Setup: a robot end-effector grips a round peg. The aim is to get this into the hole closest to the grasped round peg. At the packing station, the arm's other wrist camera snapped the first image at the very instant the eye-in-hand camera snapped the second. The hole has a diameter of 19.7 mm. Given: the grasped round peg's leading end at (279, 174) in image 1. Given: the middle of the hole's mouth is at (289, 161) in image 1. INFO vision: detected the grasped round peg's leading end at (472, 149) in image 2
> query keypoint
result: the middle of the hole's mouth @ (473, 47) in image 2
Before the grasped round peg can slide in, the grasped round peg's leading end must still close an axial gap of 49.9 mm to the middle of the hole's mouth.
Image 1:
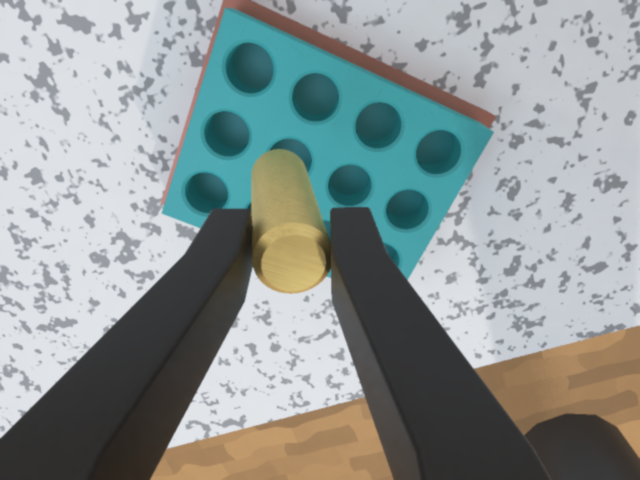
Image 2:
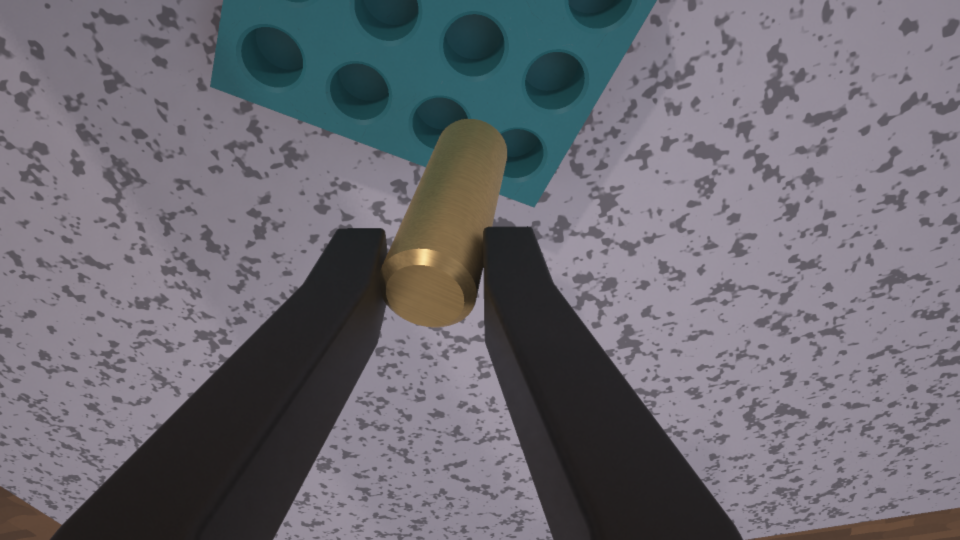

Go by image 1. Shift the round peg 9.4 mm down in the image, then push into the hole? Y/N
No. Tilt the round peg's back end 8.1° left and 2.1° up in the image, pivoting on its leading end. Then make that move, and slide it straight in.

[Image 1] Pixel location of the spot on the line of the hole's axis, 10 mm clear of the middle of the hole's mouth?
(287, 167)

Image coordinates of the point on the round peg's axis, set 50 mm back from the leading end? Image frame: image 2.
(436, 261)

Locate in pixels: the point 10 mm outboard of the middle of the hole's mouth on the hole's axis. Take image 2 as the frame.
(473, 58)

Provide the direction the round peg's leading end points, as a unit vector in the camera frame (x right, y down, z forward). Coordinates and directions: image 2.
[0.15, -0.60, 0.79]

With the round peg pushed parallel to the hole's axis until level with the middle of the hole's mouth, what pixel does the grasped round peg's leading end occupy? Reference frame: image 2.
(473, 76)

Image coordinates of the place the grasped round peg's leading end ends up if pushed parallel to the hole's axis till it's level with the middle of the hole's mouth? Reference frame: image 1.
(289, 140)

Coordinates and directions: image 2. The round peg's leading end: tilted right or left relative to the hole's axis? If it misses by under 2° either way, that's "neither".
Right

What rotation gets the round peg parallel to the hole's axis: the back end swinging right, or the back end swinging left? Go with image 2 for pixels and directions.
Right
